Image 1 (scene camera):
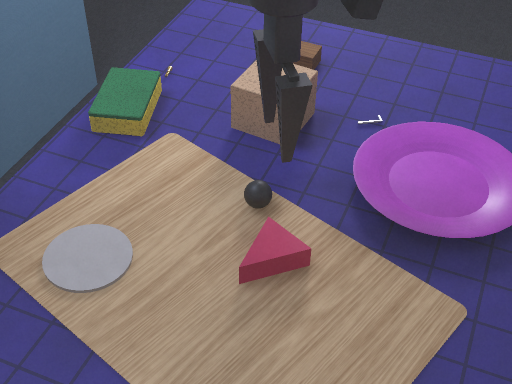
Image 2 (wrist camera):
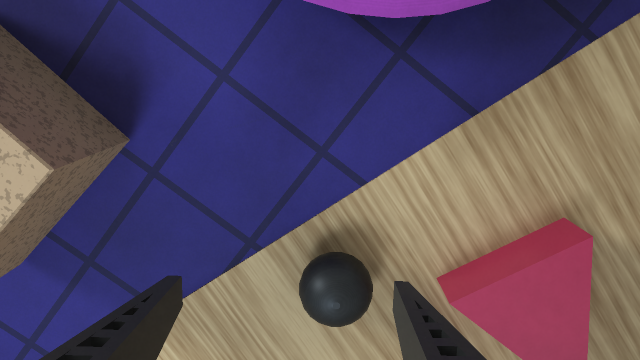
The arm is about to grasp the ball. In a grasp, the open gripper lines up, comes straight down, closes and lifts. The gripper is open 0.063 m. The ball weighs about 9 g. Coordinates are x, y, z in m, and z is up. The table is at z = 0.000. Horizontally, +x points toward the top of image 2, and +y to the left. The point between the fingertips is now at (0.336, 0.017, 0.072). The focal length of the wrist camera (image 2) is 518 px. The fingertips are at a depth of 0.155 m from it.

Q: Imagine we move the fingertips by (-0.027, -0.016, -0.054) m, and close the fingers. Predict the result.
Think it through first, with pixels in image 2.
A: Open fingertips: (259, 294) and (412, 298)
Their height above the table: 0.018 m
Way in: clear.
The fingers overlap it by 0.013 m from their tips.
Width at the pads: 0.029 m
Once gripped, the pads press on it about 10° from head-on.
Weight: about 9 g
Center of mass: (335, 288), 0.002 m horizontally from the middle of where it's gripped
The pads can hold that.
Answer: It's held firmly, and lifts cleanly.
